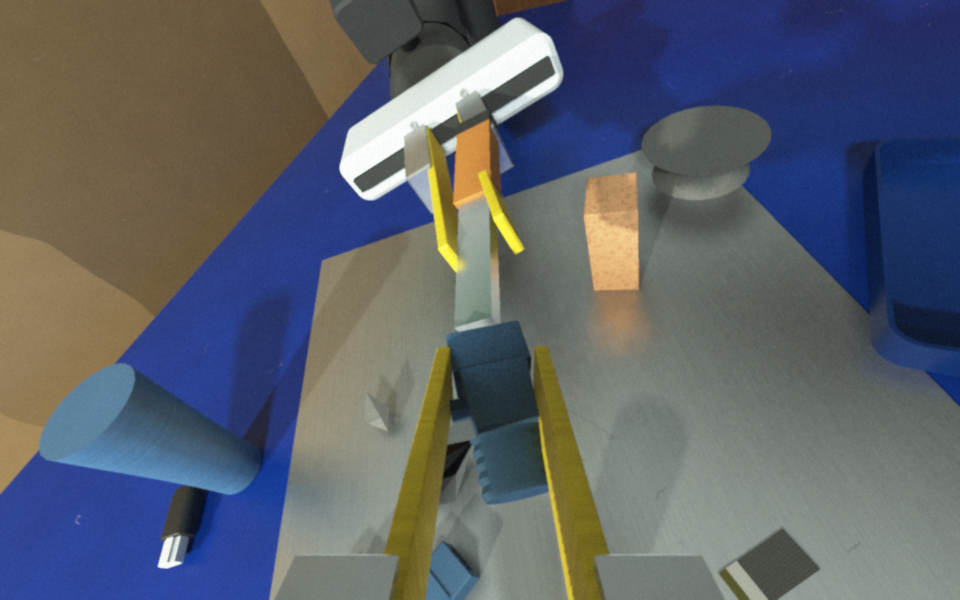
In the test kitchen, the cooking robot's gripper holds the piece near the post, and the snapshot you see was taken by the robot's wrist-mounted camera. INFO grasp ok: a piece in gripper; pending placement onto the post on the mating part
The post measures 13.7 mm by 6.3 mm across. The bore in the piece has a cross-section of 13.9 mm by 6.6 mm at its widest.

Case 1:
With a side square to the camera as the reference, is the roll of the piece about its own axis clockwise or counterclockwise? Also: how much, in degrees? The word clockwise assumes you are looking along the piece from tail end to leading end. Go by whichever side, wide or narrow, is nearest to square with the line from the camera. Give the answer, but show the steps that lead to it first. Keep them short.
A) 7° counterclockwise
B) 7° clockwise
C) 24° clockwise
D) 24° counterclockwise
Across its leading end, its midline runs from (447, 348) to (518, 334)
Square to the camera, that would run from (448, 350) to (517, 331)
So it's rolled about 7° clockwise
Final answer: B
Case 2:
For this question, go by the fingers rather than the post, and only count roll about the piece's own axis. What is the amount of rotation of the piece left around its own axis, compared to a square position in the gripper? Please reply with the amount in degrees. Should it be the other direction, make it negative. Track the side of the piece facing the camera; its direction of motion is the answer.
1
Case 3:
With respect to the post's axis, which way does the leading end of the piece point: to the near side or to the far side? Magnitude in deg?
Far side, 7°
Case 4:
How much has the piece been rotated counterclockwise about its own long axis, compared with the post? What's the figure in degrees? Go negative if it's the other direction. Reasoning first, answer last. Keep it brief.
Across its leading end, its midline runs from (447, 348) to (518, 334)
Matched to the post, that would run from (453, 356) to (514, 325)
So it's rolled about 27° clockwise
Final answer: -27
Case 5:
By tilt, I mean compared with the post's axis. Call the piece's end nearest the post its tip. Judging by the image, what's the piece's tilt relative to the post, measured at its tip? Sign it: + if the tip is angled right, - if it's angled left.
-12°
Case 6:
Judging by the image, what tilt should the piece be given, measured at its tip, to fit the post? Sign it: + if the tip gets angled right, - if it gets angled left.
12°
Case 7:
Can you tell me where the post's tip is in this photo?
(477, 327)
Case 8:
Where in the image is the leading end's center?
(483, 341)
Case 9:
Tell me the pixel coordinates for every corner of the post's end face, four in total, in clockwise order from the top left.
(454, 327), (491, 316), (500, 326), (463, 336)
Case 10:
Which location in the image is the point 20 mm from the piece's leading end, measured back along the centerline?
(498, 397)
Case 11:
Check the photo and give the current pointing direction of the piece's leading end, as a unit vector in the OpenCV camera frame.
[-0.21, -0.73, 0.65]
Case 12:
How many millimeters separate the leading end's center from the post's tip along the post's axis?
5.8 mm
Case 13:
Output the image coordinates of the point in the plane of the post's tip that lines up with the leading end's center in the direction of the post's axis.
(483, 325)
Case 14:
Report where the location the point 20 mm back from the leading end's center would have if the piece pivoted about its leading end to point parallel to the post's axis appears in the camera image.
(483, 402)
